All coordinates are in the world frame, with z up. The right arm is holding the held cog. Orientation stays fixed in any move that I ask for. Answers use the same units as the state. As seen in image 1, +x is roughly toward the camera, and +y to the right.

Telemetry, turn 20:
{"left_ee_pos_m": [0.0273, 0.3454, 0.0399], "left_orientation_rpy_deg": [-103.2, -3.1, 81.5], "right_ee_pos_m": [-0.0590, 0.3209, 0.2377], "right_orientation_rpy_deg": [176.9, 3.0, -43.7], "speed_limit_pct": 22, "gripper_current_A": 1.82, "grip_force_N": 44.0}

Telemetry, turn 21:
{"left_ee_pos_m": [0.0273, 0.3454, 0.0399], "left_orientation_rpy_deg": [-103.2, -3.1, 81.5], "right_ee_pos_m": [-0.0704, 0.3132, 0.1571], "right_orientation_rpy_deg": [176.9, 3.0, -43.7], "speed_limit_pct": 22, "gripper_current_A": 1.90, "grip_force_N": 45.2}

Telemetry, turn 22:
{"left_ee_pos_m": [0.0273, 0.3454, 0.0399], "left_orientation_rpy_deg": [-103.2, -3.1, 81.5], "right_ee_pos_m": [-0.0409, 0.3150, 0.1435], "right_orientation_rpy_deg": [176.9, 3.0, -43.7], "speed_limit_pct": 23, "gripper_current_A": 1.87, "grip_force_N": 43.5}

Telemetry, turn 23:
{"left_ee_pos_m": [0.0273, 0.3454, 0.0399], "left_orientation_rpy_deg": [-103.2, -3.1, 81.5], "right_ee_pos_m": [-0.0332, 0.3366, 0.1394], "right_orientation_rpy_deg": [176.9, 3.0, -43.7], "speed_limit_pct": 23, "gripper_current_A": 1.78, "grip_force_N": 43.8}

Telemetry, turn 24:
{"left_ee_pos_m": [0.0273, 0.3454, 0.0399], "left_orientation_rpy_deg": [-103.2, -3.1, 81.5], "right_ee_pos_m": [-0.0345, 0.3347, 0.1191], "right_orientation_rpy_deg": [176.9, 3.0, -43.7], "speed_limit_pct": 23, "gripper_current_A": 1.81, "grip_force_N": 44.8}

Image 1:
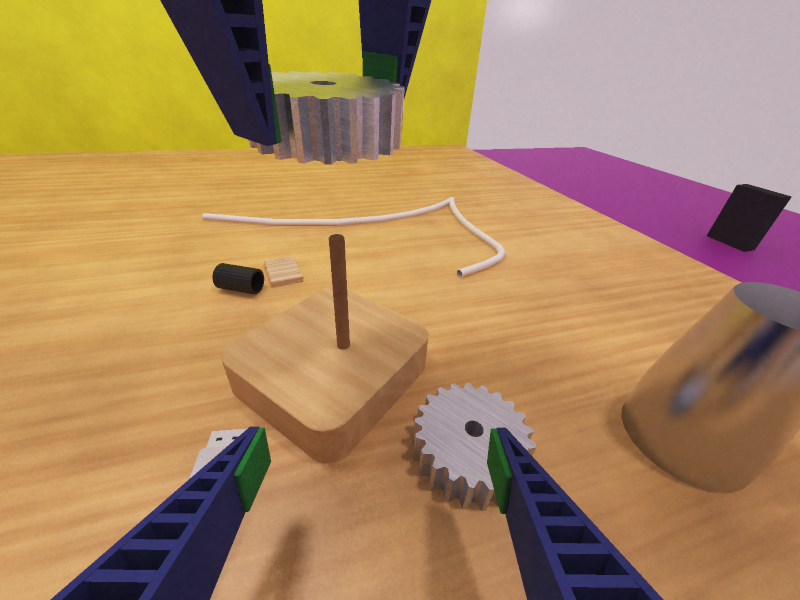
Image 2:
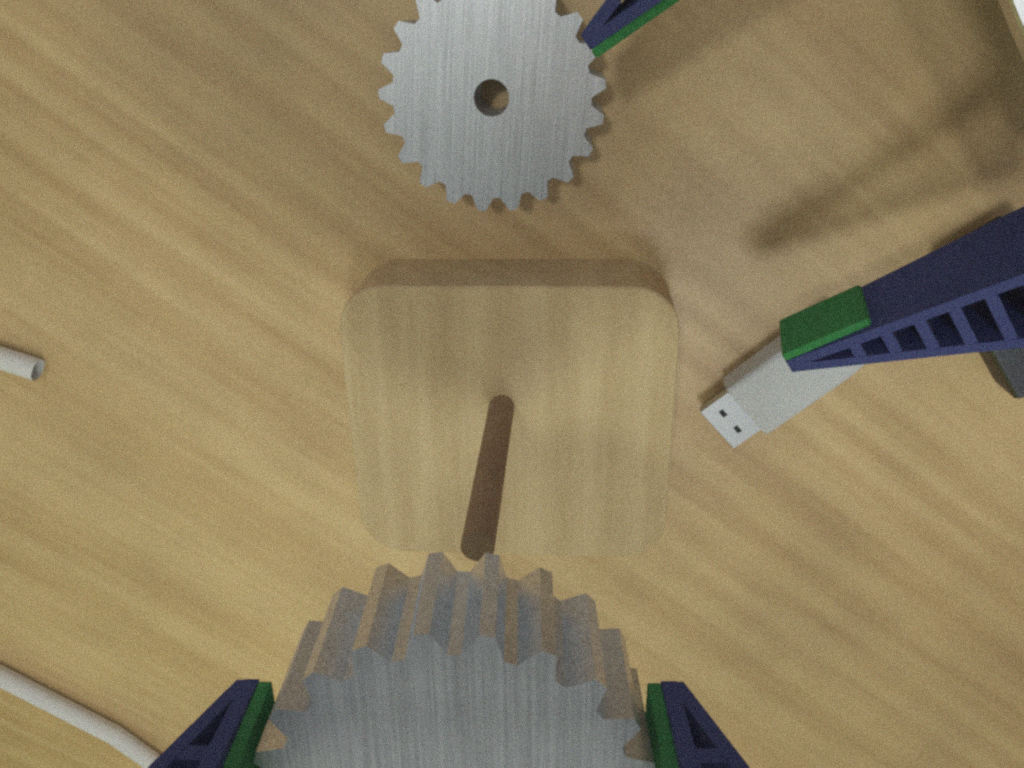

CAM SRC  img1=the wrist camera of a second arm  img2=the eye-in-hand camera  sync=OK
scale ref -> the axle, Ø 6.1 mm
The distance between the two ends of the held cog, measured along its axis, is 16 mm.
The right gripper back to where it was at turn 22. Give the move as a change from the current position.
[-0.0064, -0.0197, 0.0244]

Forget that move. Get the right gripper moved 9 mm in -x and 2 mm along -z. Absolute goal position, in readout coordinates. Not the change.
[-0.0435, 0.3347, 0.1171]

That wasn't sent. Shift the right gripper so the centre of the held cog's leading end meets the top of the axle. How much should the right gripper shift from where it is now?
[-0.0018, 0.0008, -0.0352]
